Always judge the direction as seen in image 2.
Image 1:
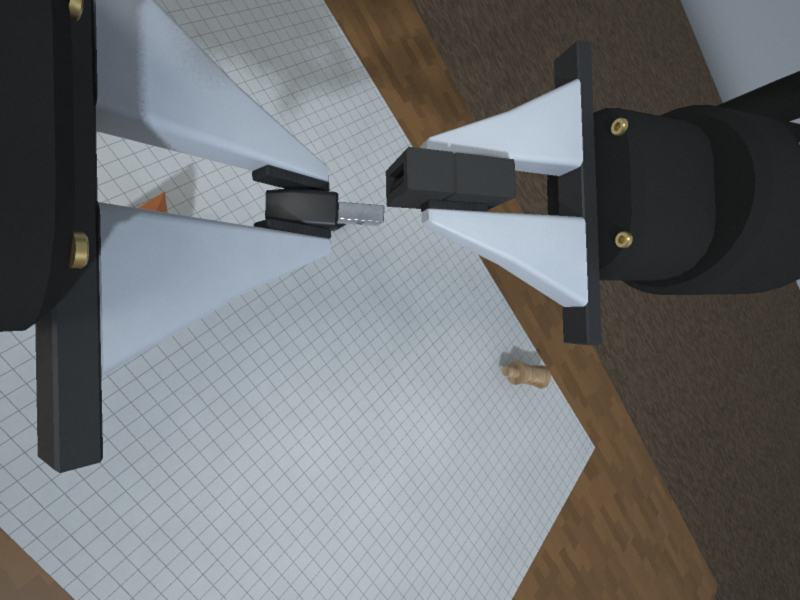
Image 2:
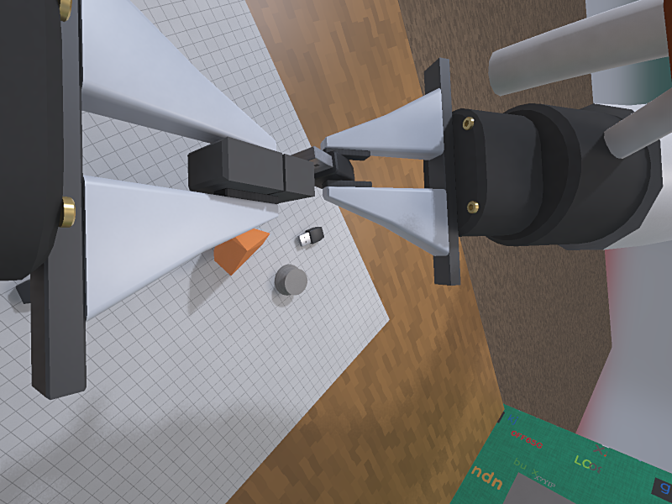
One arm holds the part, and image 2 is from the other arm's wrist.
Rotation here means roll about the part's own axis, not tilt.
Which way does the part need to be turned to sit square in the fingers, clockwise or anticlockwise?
Clockwise
